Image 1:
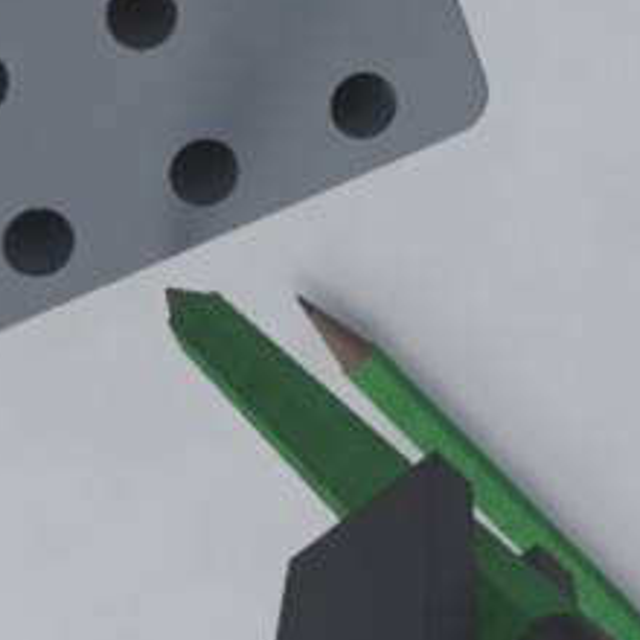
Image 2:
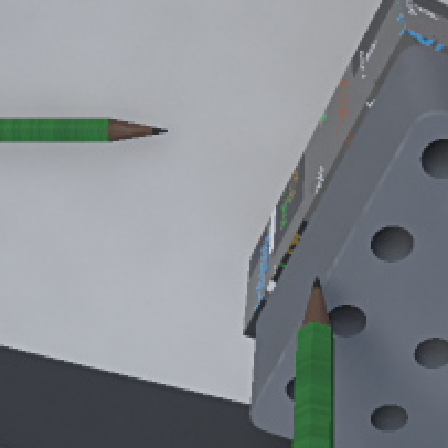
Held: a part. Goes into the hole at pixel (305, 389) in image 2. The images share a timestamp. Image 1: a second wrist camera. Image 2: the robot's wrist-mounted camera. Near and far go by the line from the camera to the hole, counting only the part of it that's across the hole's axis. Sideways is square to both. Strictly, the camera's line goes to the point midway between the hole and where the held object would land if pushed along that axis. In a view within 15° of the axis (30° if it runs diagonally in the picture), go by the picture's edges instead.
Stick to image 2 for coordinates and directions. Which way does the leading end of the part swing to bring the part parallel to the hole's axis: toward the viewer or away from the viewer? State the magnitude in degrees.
Away, 9 degrees

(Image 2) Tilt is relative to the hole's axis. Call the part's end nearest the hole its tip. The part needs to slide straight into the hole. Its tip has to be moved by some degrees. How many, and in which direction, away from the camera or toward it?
9 degrees, away from the camera.

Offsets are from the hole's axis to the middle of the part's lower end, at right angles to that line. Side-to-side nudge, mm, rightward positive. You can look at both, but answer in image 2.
-3.0 mm

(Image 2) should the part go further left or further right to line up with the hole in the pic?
further left

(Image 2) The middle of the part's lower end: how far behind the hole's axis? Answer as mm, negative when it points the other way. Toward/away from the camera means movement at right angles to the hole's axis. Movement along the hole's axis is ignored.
-40.1

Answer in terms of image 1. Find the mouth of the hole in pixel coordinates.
(363, 105)

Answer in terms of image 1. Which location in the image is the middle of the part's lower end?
(167, 290)

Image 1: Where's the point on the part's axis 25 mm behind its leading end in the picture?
(209, 330)

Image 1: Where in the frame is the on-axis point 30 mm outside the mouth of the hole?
(409, 154)

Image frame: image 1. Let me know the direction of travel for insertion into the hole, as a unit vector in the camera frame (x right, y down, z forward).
[-0.27, -0.12, 0.96]

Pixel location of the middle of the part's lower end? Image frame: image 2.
(317, 278)

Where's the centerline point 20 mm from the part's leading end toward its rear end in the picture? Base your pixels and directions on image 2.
(315, 337)

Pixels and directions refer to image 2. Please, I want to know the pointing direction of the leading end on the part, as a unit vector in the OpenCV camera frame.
[0.01, -0.75, 0.66]

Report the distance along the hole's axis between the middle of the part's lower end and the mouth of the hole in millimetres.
3.5 mm

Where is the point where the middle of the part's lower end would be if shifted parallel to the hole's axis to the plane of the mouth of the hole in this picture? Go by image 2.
(317, 270)

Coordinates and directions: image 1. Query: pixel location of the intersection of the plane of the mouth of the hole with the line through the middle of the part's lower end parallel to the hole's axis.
(165, 282)

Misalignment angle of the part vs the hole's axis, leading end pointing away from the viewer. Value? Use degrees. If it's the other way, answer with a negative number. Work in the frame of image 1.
1

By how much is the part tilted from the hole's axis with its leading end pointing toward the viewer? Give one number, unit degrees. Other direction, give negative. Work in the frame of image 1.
-1
